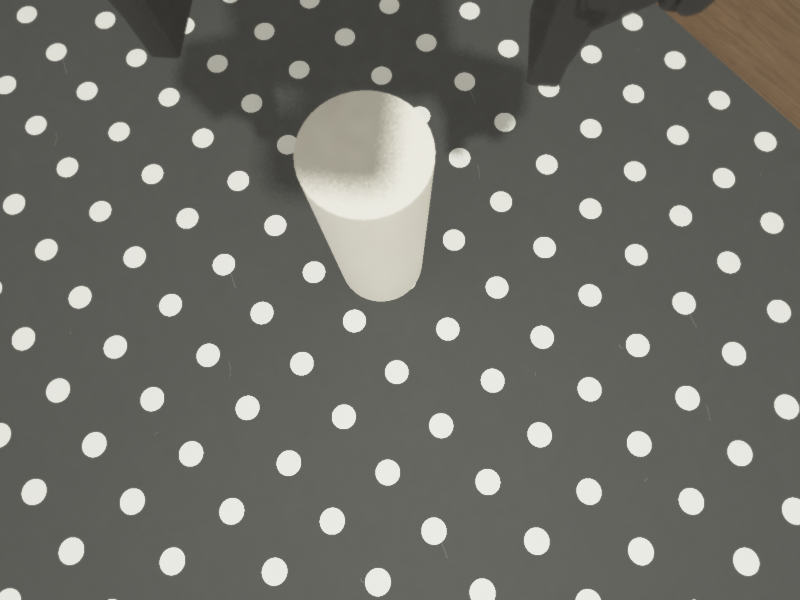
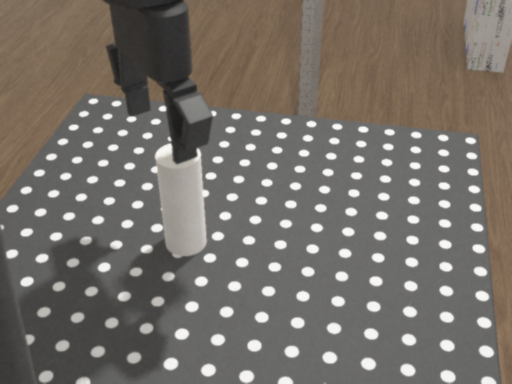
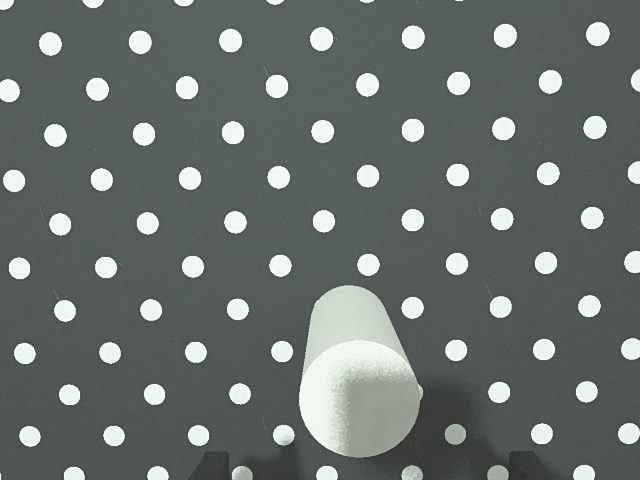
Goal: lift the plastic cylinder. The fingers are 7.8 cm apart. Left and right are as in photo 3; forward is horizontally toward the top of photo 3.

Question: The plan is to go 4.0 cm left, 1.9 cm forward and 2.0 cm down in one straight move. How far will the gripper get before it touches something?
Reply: All the way
